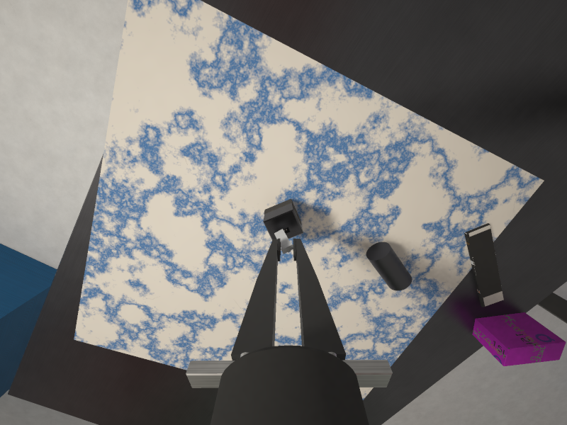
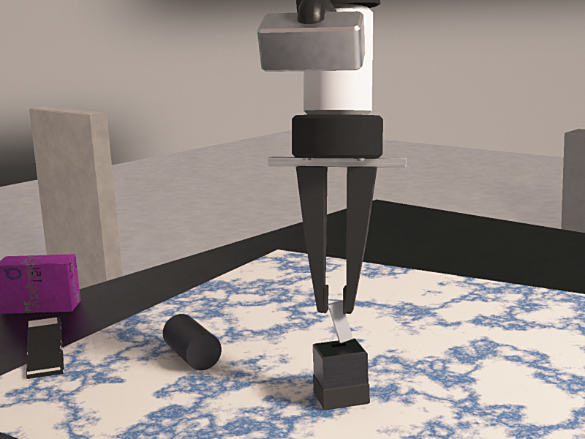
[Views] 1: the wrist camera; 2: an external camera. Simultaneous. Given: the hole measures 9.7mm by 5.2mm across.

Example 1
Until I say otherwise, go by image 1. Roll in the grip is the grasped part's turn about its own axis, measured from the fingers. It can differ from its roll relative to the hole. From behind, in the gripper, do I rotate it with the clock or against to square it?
with
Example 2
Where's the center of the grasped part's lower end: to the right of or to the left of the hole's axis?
Left
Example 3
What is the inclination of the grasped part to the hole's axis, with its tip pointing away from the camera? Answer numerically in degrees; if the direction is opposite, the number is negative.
-9
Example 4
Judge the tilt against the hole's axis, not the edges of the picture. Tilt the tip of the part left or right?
Right
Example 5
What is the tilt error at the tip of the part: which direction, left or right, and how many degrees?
Left, 16°
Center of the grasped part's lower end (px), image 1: (279, 232)
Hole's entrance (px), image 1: (284, 231)
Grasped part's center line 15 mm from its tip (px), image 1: (283, 241)
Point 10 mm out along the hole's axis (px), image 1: (284, 235)
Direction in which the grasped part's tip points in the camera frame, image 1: [-0.30, -0.45, 0.84]
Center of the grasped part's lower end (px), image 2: (346, 340)
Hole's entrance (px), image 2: (338, 345)
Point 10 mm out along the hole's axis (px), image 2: (338, 331)
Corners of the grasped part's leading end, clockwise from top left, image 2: (339, 342), (351, 338), (353, 338), (340, 343)
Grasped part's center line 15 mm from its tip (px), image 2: (339, 319)
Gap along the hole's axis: 3.6 mm
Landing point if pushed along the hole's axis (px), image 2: (346, 345)
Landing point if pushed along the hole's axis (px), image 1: (279, 231)
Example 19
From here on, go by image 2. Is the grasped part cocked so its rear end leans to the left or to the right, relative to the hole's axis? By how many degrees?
15° left
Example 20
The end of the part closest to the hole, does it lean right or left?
It leans right.
